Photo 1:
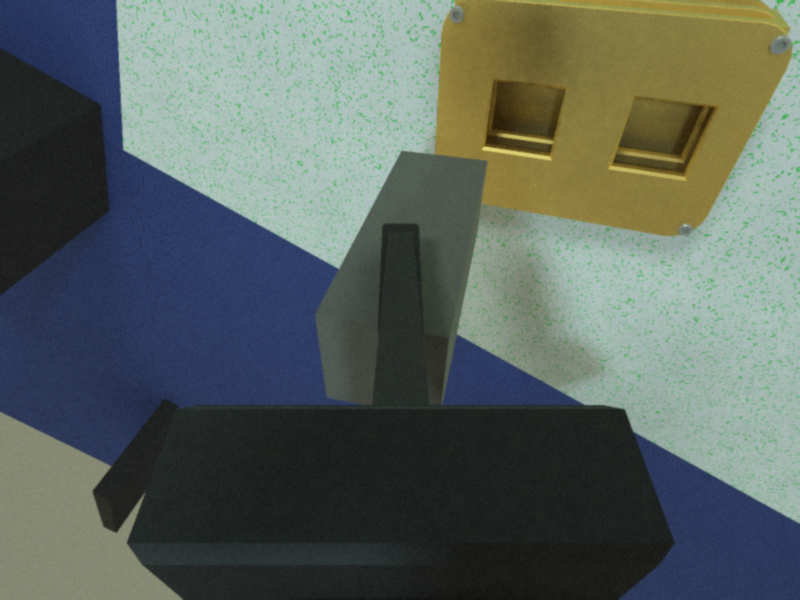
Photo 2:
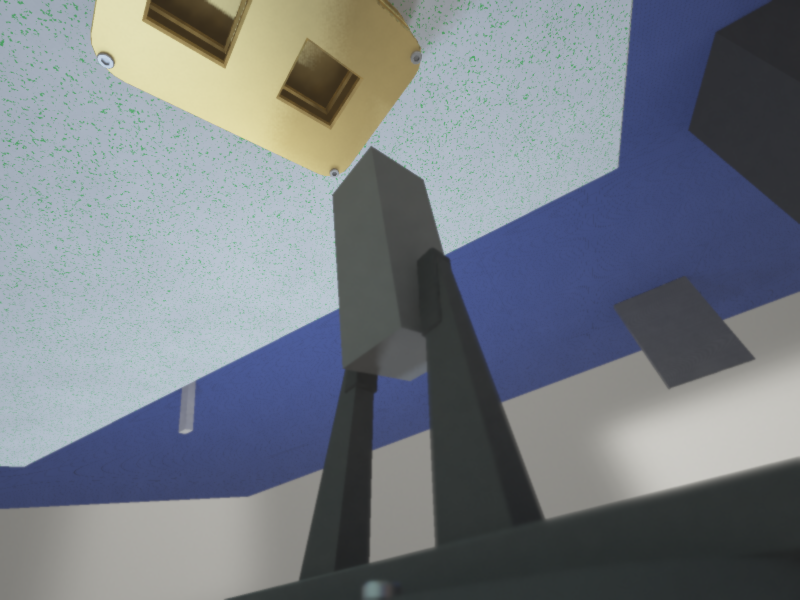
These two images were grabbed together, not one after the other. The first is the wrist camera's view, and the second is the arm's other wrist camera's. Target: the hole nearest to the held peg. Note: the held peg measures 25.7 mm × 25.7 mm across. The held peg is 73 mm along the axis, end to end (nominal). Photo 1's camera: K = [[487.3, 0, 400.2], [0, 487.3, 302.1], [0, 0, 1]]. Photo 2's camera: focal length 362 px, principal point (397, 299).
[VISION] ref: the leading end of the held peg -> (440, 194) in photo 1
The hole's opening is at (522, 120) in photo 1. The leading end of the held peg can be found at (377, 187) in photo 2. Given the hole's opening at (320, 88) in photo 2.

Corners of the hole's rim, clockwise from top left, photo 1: (492, 81), (565, 90), (549, 157), (484, 147)
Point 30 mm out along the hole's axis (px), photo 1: (510, 158)
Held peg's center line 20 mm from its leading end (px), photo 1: (429, 228)
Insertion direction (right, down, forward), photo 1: [0.31, -0.68, 0.67]
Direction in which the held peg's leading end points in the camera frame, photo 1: [0.22, -0.65, 0.73]
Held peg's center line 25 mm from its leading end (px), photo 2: (385, 233)
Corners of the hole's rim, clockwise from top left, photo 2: (307, 41), (360, 79), (330, 127), (278, 97)
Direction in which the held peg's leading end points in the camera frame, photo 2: [-0.14, -0.82, 0.55]
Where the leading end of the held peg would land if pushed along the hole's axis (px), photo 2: (352, 108)
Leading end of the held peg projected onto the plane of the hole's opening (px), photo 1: (478, 115)
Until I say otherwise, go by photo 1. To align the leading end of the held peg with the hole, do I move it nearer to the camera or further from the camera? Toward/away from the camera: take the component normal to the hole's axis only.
Nearer
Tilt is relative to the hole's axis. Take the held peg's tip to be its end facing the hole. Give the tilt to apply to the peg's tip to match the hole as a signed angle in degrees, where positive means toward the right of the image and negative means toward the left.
+4°
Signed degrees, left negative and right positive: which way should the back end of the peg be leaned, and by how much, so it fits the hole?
-4°
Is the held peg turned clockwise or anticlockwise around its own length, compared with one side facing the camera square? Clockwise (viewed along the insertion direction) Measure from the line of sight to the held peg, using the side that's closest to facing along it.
Anticlockwise
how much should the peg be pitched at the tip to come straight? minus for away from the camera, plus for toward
+4°
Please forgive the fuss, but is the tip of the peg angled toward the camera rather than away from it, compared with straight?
No
